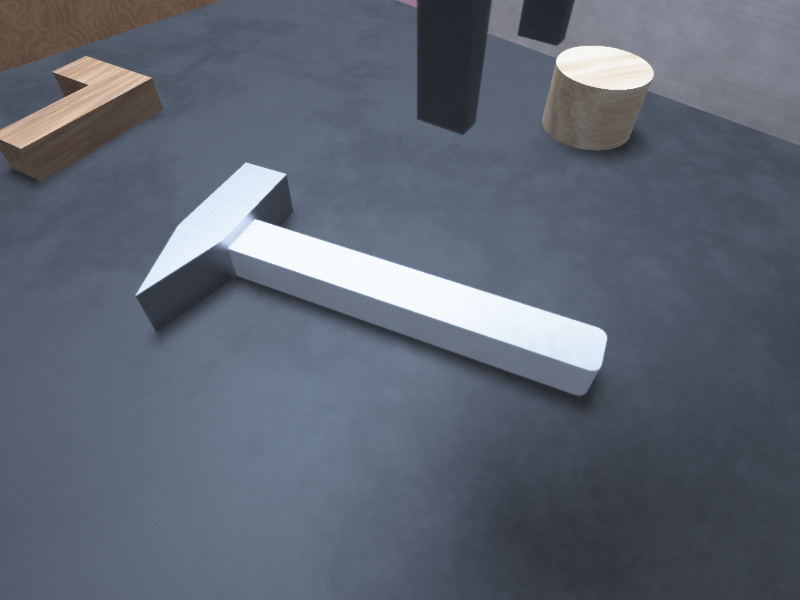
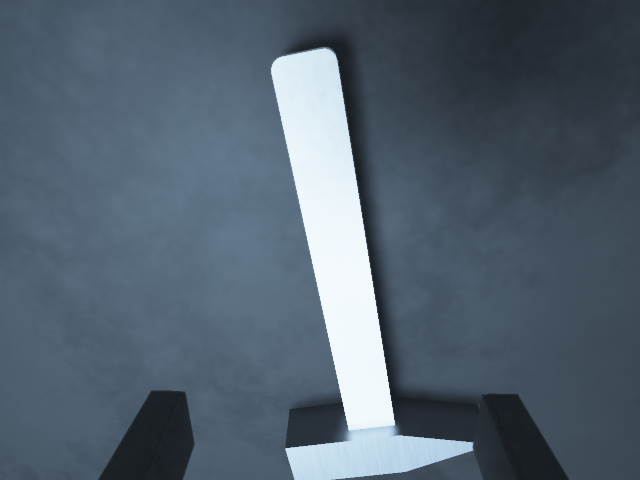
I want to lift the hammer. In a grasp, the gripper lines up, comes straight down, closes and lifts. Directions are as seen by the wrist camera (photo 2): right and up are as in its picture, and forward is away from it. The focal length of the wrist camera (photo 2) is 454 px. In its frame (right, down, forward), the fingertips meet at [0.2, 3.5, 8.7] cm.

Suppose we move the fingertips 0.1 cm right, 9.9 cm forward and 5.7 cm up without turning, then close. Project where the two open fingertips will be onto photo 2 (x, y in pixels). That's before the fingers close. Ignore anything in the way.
[261, 186] and [395, 185]

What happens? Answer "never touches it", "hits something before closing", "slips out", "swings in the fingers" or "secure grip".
swings in the fingers

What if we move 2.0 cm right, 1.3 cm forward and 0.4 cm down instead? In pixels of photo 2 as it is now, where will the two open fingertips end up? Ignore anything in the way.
[296, 412] and [547, 415]

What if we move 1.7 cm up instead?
[190, 332] and [476, 334]

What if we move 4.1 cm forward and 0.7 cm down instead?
[231, 387] and [426, 389]

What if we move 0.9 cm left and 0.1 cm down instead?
[144, 423] and [429, 426]

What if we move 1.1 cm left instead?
[133, 418] and [418, 421]

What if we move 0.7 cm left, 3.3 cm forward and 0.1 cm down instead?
[200, 375] and [408, 377]

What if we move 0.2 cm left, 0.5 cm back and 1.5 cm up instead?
[173, 348] and [477, 350]
